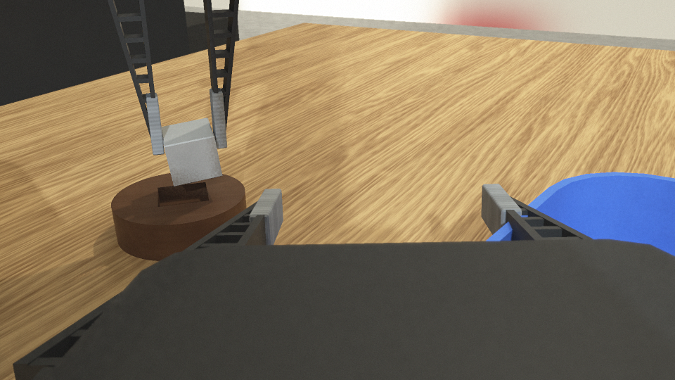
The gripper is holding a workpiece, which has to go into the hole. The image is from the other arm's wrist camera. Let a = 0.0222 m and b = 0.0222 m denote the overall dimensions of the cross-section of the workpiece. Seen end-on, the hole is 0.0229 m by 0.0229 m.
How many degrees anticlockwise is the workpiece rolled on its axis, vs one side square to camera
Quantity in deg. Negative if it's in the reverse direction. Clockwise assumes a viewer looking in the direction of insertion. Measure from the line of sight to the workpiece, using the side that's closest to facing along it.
1
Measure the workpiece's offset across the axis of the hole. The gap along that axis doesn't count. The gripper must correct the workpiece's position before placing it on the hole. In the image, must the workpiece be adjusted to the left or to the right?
To the left
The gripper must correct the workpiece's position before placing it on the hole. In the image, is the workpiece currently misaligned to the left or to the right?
To the right
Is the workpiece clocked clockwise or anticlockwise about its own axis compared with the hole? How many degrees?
3° anticlockwise
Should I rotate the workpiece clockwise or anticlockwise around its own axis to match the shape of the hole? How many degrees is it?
3° clockwise
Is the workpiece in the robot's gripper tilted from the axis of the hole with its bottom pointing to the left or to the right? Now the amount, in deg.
5° right
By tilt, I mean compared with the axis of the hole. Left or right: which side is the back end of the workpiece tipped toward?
Left
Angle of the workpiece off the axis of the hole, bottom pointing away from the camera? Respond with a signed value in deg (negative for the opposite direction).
6
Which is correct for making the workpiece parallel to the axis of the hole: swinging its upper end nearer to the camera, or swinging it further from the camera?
Further
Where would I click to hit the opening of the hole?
[182, 193]
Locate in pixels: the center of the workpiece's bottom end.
[195, 171]
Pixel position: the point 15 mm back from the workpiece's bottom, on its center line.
[189, 142]
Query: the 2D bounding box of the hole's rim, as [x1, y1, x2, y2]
[157, 182, 209, 206]
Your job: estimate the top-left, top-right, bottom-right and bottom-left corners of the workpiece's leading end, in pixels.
[171, 165], [214, 156], [221, 176], [175, 186]
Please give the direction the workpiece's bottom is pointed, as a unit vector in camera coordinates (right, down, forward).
[0.08, 0.85, 0.52]
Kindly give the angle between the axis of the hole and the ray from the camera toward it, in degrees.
67
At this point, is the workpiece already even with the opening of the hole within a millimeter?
No
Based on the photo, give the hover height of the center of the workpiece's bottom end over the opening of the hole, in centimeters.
1.03
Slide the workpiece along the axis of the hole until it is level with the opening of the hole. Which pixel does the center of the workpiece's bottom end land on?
[198, 191]
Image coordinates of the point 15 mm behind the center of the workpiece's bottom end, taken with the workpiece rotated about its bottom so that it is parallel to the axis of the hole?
[192, 140]
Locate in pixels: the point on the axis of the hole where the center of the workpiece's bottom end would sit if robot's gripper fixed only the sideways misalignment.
[180, 173]
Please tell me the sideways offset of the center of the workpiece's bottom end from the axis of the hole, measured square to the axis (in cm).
0.73
